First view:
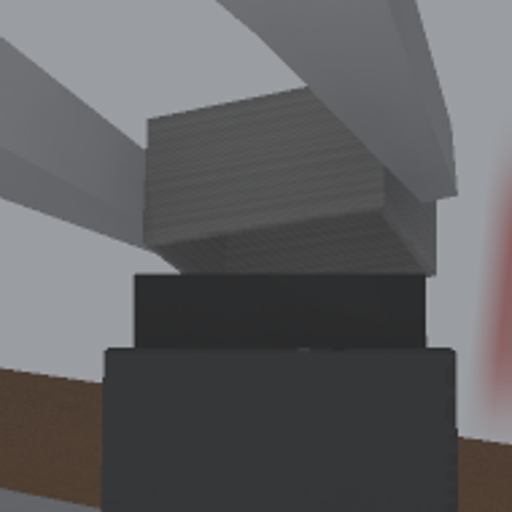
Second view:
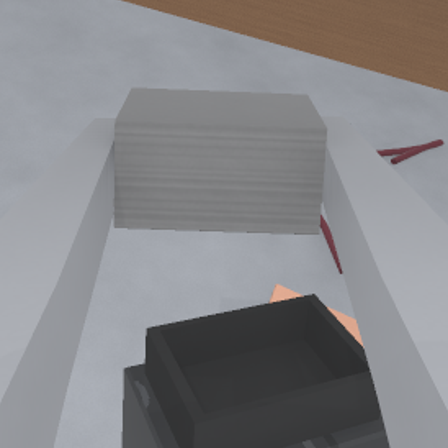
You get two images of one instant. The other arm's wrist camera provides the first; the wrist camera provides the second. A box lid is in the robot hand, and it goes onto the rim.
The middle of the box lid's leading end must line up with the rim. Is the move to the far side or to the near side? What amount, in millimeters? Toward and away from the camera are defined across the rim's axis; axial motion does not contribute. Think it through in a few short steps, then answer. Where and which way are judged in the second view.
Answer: The second view: leading end at x=216, y=204, rim at x=262, y=349
The first view: leading end at x=293, y=261, rim at x=279, y=299
Let g be the gap along the axis, d the offset away from the second view's camera, and s the offset to the right in the second view
s ≈ -10.7 mm
In the second view it looks 26.0 mm out along the axis: 0.8 g + 0.61 d + 0.03 s = 26.0
In the first view it looks 5.8 mm out along the axis: 0.97 g - 0.23 d + 0.12 s = 5.8
Solving: g = 13.4 mm, d = 25.6 mm
=> Near side, 25.6 mm

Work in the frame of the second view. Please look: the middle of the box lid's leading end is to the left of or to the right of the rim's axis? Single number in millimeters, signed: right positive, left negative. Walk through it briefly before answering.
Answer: Leading end at x=216, y=204, rim at x=262, y=349
Gap along the axis ≈ 13.5 mm
Pushed straight on, it lands at x=212, y=263
Its miss has a component of 56.8 px left
Scale that way ≈ 5.33 px/mm
Offset = 56.8 / 5.33 = 10.7 mm
=> -10.7

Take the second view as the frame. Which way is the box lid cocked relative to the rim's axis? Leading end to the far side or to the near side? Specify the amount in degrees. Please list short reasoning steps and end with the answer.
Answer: If it were straight, the box lid would be seen about 63° from end-on
It's seen about 69° from end-on
Its back end leans 69 - 63 = 6° to the far side, so its leading end points to the near side
=> Near side, 6°

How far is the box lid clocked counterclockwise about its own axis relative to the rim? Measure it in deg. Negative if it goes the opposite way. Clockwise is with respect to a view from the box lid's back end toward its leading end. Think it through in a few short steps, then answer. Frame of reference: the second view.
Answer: Across its leading end, its midline runs from x=122, y=201 to x=309, y=207
Matched to the rim, that would run from x=125, y=215 to x=298, y=194
So it's rolled about 23° clockwise
=> -23

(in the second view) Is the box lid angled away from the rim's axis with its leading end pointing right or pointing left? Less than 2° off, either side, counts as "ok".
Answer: ok

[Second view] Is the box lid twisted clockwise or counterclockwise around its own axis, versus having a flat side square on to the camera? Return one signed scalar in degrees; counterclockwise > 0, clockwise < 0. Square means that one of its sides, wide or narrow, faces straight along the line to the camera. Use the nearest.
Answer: 1

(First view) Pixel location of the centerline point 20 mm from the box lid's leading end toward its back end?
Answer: x=295, y=139

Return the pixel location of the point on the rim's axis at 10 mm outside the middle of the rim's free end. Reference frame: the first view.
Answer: x=279, y=223

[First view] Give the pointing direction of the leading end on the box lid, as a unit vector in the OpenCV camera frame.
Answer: [-0.02, 0.98, -0.19]

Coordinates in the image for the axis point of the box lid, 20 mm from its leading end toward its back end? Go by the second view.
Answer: x=220, y=106

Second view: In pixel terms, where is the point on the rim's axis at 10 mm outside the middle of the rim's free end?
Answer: x=267, y=299

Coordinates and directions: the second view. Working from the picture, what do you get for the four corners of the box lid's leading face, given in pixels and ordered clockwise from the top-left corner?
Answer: x=130, y=178, x=301, y=184, x=319, y=235, x=113, y=228

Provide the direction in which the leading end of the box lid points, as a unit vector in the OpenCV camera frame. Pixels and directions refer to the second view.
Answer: [-0.04, 0.97, 0.22]

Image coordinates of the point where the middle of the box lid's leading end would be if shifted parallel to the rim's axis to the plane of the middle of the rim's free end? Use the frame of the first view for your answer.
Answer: x=293, y=348

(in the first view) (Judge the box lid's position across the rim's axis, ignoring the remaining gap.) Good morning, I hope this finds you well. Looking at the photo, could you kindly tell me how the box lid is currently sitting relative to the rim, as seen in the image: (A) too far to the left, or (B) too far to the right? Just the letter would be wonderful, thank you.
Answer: B

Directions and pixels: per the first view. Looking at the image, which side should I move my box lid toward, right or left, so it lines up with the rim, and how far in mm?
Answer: Left, 1.9 mm
